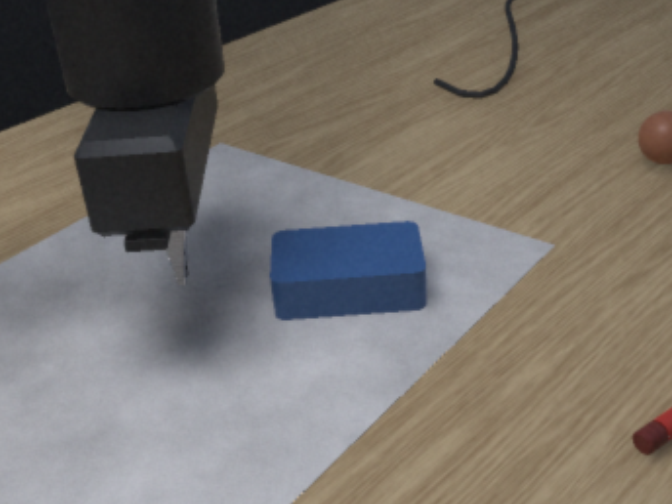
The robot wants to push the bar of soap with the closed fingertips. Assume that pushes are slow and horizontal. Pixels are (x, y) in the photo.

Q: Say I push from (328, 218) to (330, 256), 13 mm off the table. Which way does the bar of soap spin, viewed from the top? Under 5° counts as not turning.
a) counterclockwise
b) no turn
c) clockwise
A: a
